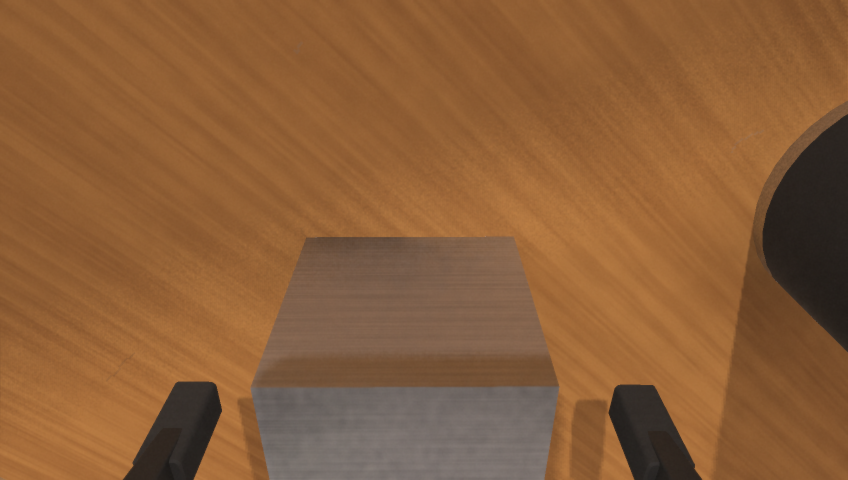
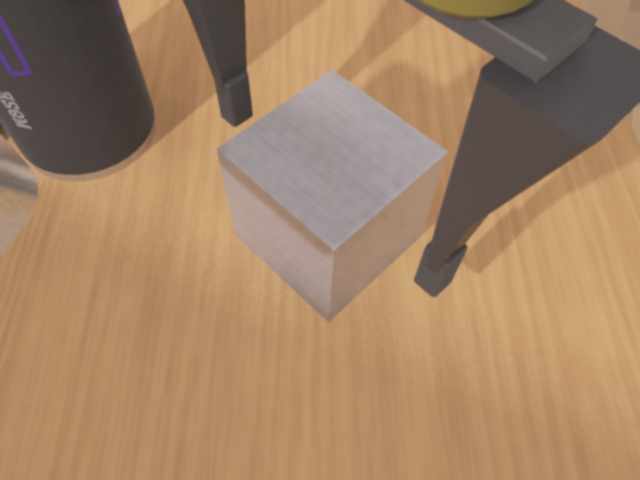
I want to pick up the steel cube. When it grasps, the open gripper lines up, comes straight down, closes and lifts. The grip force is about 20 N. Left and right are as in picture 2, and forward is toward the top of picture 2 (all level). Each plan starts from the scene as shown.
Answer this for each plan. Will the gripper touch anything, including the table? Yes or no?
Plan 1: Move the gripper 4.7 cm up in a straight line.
No
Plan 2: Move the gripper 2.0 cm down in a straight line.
No
